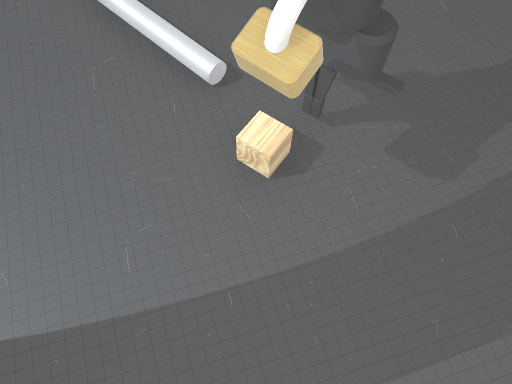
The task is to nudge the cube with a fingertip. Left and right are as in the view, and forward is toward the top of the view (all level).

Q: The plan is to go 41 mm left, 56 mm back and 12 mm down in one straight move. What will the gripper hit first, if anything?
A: The cube
